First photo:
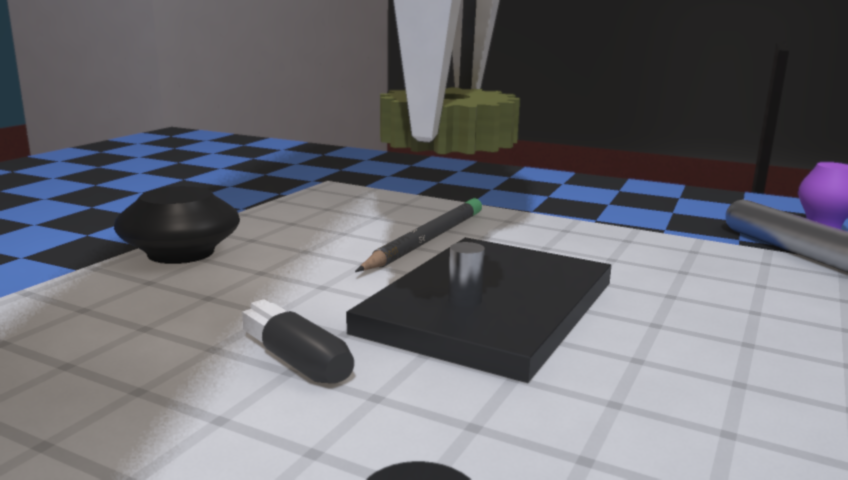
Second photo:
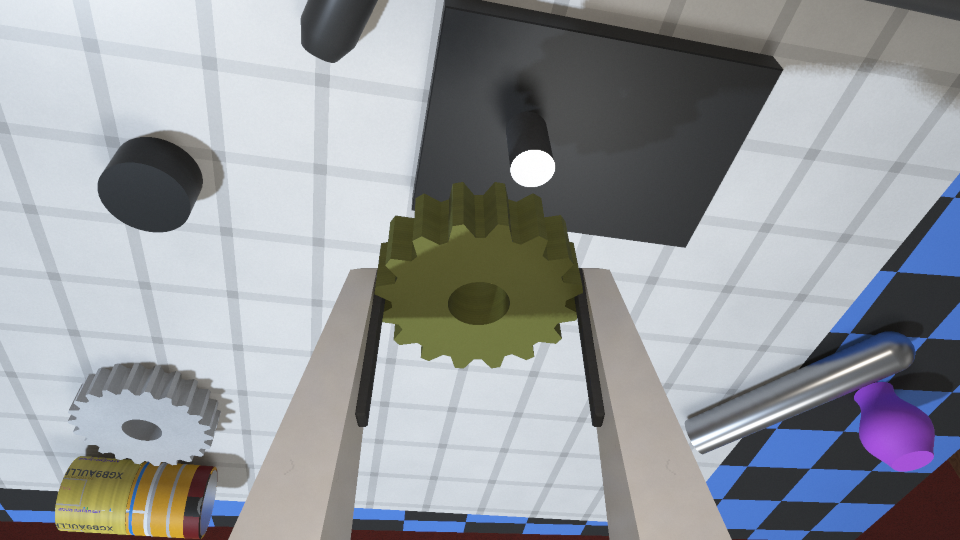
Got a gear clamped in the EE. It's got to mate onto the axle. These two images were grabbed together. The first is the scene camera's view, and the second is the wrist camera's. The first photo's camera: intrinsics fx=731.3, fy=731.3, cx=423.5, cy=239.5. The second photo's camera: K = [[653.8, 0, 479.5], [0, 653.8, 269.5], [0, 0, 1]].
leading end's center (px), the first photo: (448, 139)
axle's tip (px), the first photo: (467, 247)
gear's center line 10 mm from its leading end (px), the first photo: (449, 106)
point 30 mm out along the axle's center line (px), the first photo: (471, 161)
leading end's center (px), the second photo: (477, 260)
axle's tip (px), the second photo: (532, 168)
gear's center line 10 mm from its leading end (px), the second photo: (478, 293)
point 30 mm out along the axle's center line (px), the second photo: (544, 242)
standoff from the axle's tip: 39.9 mm
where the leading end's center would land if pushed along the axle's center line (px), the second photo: (472, 157)
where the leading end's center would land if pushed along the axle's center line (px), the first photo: (444, 261)
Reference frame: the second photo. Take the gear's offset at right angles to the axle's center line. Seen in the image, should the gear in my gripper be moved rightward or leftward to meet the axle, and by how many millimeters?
Rightward, 15.4 mm
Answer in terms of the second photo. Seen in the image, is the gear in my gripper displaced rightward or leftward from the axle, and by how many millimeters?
Leftward, 15.4 mm
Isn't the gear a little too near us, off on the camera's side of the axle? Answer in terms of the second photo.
Yes
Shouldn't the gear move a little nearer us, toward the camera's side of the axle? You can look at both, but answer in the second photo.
No
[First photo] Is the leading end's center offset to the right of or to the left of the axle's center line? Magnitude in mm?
left, 7.5 mm
